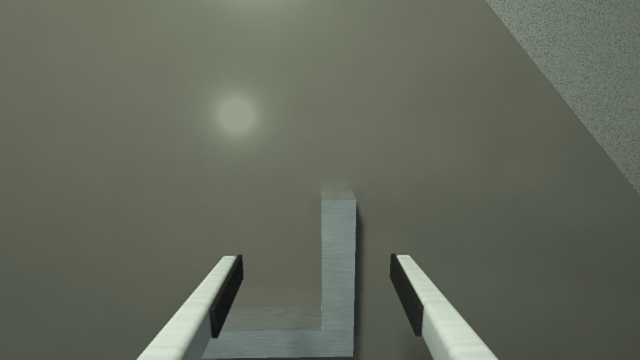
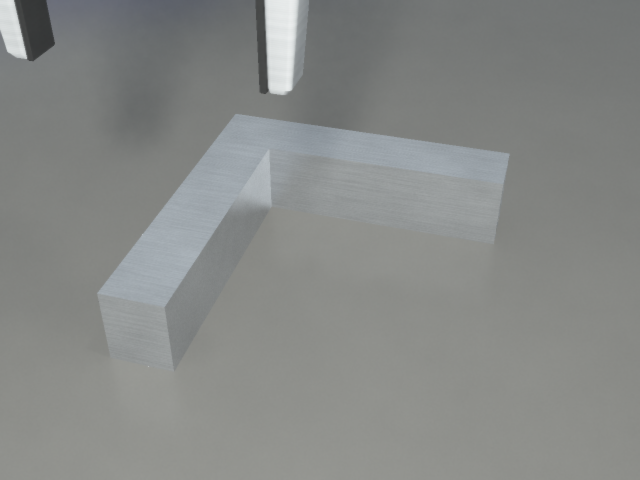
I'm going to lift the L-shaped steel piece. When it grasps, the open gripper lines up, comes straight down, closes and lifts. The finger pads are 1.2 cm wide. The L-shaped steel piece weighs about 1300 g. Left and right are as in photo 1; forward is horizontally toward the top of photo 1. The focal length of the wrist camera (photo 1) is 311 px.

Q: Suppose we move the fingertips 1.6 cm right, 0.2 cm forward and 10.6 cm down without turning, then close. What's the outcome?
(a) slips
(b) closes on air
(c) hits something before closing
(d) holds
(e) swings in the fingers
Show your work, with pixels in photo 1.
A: Open fingertips: (294, 197) and (379, 197)
Their height above the table: 0.7 cm
Way in: clear.
The fingers overlap it by 2.3 cm from their tips.
Width at the pads: 2.4 cm
Once gripped, the pads press on it head-on.
Weight: about 1300 g
Center of mass: (304, 298), 8.9 cm horizontally from the middle of where it's gripped
That's more twist than the pads can resist.
Answer: e

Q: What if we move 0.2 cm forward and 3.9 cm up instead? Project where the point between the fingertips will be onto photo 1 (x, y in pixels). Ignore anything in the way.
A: (317, 317)

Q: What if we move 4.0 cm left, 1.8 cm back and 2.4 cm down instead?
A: (243, 274)

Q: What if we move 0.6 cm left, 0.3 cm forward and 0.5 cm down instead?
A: (303, 255)

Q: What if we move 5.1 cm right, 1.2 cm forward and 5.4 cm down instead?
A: (400, 203)

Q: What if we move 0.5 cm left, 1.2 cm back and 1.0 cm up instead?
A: (304, 303)

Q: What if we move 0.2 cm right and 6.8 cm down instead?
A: (320, 215)

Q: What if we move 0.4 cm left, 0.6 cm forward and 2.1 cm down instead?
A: (308, 234)

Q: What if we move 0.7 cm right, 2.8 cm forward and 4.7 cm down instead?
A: (328, 182)
